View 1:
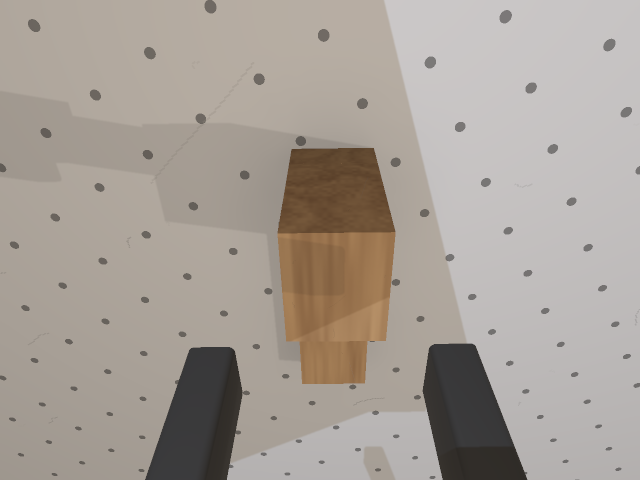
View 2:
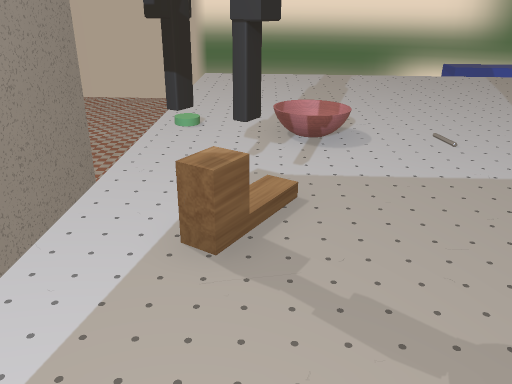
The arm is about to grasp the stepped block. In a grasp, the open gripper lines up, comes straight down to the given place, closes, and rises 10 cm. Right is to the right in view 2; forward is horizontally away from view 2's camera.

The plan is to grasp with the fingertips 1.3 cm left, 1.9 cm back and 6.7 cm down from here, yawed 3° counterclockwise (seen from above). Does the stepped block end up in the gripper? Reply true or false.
true
